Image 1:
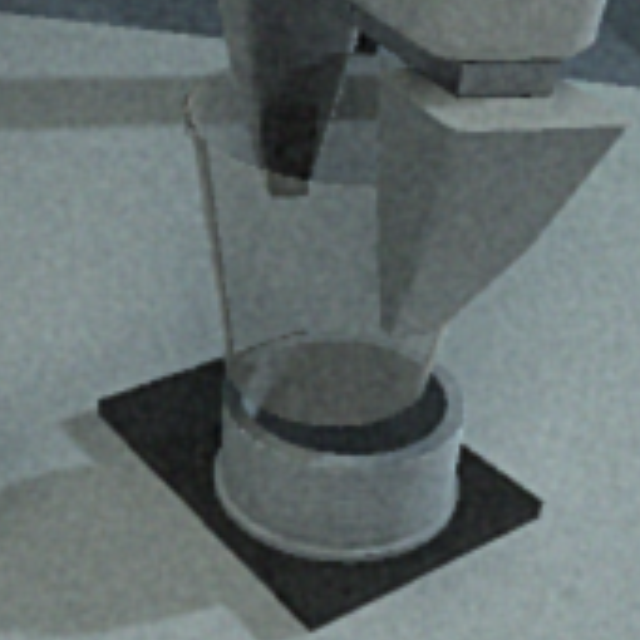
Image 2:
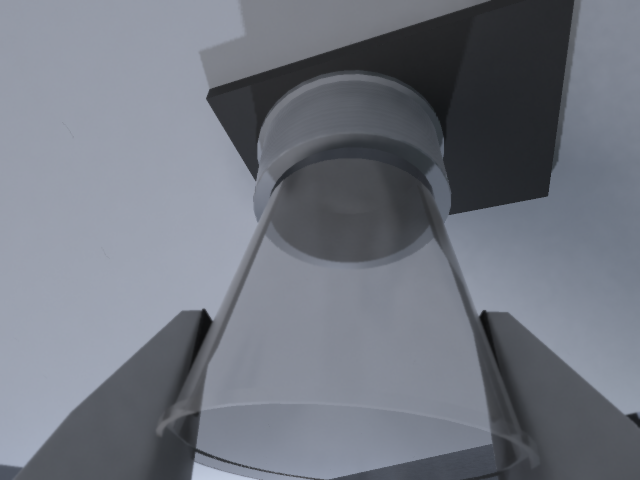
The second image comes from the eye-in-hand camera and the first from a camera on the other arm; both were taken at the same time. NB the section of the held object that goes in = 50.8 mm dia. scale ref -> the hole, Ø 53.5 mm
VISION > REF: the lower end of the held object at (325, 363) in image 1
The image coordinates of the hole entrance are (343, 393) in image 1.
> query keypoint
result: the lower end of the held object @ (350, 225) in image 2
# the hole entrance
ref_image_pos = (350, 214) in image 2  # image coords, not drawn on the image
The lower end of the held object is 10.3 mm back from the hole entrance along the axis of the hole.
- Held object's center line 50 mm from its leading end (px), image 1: (347, 172)
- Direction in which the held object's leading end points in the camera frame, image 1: [-0.03, 0.72, 0.70]
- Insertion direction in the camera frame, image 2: [0.03, -0.77, 0.63]
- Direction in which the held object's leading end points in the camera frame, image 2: [0.08, -0.77, 0.63]
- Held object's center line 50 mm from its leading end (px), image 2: (343, 395)
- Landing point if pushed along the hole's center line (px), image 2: (350, 201)
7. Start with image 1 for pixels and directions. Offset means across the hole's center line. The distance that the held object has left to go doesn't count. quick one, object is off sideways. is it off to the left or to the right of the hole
to the left
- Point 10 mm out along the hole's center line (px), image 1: (347, 360)
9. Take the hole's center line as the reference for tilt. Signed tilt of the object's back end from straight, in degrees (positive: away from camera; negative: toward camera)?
-3°
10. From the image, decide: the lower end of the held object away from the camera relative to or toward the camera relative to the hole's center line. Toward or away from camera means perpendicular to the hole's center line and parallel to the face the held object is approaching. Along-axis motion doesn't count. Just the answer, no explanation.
Toward
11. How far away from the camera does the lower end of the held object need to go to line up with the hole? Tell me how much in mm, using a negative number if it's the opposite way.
2.8
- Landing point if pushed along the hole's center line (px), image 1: (322, 397)
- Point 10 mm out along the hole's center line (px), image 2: (351, 237)
